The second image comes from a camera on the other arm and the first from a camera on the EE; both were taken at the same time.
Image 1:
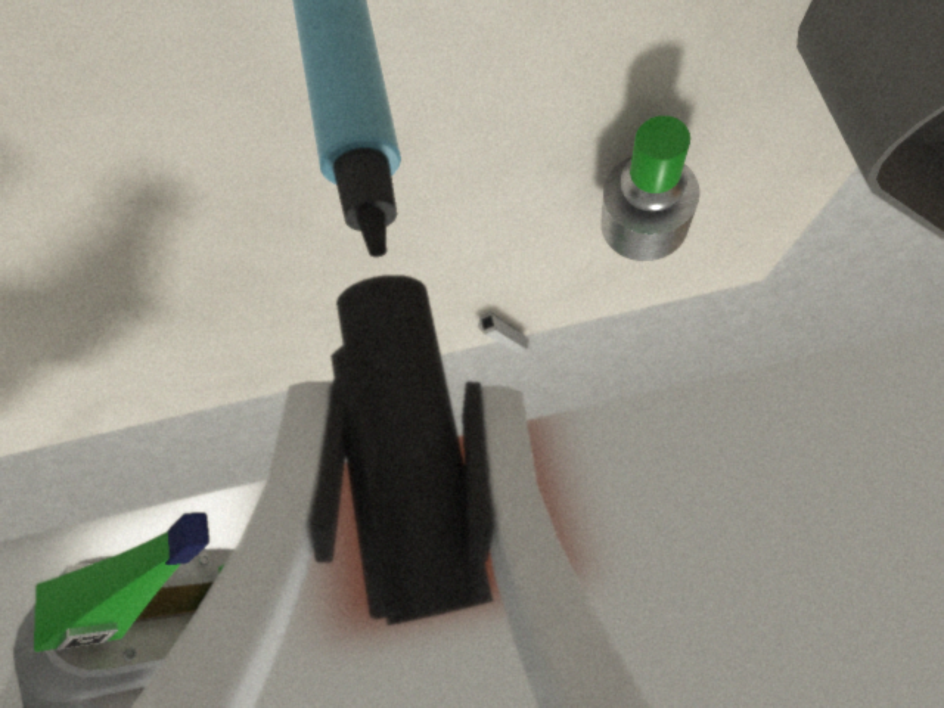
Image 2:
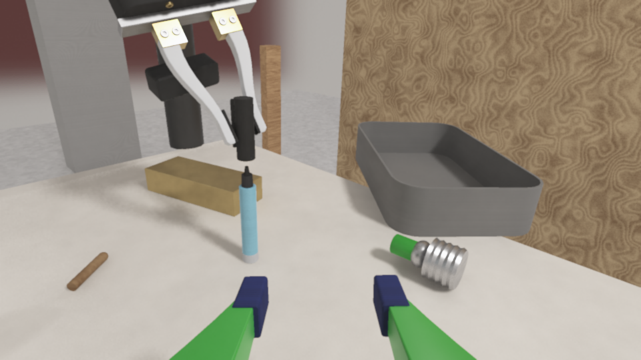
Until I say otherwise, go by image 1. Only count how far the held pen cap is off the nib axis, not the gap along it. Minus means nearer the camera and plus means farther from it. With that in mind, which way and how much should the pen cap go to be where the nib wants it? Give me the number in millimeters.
-1.2 mm

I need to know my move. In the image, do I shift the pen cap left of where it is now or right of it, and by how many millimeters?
Right of it, 0.6 mm

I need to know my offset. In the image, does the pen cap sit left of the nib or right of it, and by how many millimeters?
Left of it, 0.6 mm
